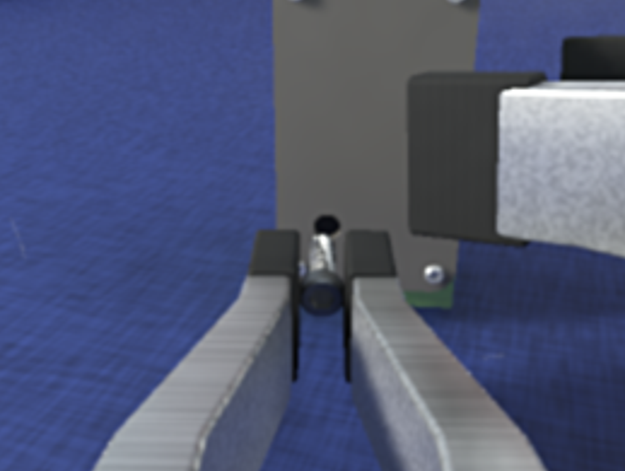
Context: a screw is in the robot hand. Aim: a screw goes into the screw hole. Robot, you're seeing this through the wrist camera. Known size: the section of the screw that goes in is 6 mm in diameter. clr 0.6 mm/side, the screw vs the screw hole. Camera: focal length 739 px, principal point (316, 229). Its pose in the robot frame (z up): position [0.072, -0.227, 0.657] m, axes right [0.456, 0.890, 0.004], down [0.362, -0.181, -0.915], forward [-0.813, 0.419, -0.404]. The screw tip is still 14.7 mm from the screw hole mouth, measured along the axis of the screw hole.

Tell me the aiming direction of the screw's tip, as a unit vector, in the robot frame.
[-0.88, 0.47, 0.00]
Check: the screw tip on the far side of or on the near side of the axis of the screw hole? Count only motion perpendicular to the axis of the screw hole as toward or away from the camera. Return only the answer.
near side
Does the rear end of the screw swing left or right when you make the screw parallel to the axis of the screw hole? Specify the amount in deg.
4.1° left
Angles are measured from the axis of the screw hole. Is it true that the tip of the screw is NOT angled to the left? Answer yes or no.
no
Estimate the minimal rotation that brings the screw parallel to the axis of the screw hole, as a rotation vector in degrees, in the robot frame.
[0, 0, -4]
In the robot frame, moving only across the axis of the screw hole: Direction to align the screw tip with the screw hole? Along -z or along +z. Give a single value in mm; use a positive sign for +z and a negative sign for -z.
-1
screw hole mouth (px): (327, 227)
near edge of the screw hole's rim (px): (329, 214)
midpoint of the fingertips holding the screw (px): (322, 283)
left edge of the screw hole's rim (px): (313, 224)
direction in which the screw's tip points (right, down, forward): [0.01, -0.40, 0.92]
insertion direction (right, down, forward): [0.08, -0.40, 0.91]
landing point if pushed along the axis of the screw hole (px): (326, 222)
